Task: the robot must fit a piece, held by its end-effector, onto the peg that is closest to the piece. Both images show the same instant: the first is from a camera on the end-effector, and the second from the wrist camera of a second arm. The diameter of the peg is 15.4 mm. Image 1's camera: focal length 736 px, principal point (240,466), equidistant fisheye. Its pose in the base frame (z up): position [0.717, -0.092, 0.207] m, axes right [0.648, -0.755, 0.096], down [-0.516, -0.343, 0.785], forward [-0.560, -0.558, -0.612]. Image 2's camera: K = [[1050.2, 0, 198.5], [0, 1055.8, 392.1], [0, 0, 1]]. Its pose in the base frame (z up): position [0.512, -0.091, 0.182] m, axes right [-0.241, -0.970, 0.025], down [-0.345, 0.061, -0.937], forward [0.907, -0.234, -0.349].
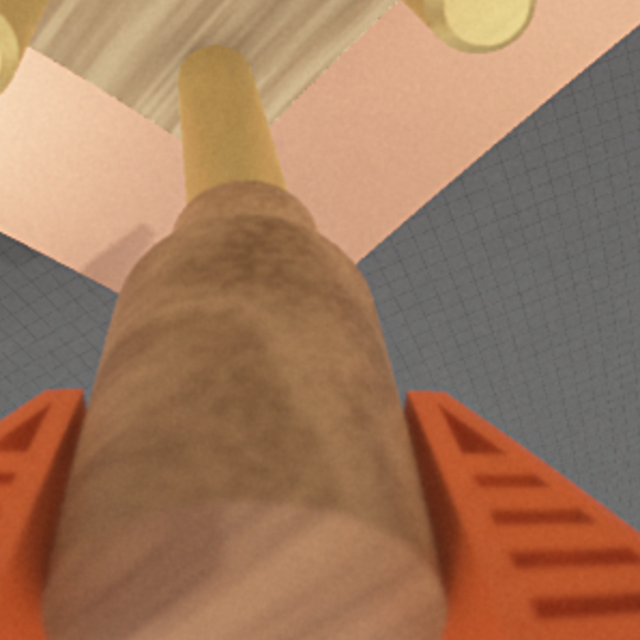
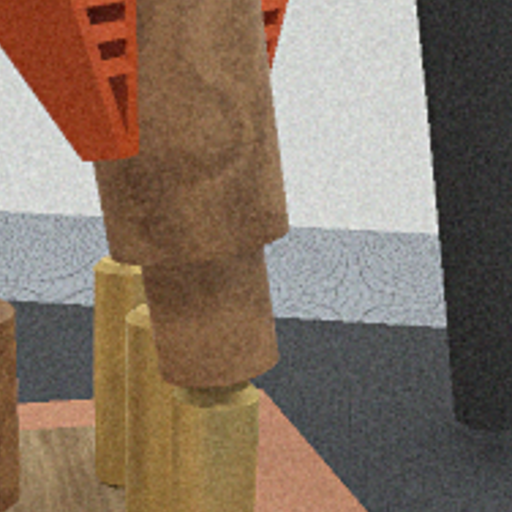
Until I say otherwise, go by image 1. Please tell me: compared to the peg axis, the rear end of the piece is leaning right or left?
left

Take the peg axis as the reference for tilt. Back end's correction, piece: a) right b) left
a

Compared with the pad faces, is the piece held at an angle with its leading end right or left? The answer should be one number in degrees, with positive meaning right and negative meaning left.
0

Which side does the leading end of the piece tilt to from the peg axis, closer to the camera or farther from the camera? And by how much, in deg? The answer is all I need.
9° farther

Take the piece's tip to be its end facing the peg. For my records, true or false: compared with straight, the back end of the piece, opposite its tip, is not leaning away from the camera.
True

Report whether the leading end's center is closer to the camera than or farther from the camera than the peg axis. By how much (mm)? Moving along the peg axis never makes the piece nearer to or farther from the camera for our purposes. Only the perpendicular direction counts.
0.5 mm farther

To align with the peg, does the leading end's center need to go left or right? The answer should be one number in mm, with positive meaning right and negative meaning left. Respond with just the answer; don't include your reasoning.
+0.1
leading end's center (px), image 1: (245,248)
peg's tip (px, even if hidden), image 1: (243,233)
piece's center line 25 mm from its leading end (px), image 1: (245,349)
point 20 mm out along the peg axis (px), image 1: (259,325)
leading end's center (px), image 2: (219,366)
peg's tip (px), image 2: (216,382)
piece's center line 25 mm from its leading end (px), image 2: (196,223)
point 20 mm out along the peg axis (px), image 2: (220,268)
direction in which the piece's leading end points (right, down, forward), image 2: [0.16, 0.93, 0.34]
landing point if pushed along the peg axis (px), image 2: (218,382)
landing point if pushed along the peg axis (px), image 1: (243,236)

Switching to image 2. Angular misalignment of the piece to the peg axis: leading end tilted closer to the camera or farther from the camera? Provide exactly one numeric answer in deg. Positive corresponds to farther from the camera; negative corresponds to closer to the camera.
0
